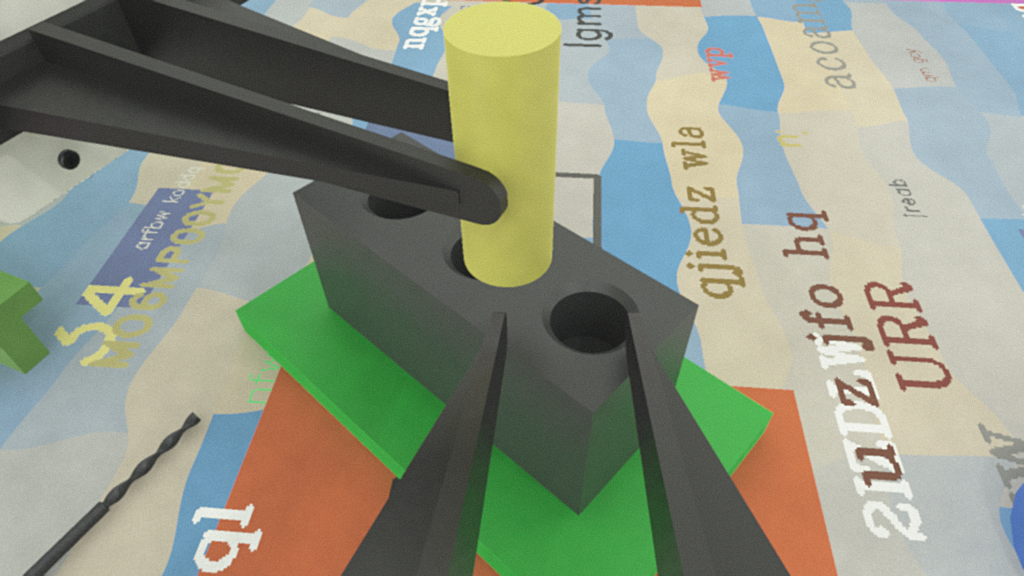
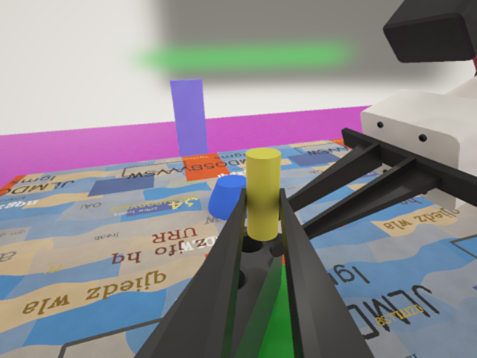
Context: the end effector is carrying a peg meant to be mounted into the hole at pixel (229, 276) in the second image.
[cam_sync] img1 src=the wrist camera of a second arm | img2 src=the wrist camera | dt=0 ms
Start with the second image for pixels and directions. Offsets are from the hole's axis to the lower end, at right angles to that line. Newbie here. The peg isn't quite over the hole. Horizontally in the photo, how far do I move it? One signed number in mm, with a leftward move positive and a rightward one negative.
+20.7 mm
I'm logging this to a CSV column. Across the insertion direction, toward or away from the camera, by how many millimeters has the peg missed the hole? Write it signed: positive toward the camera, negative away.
-14.4
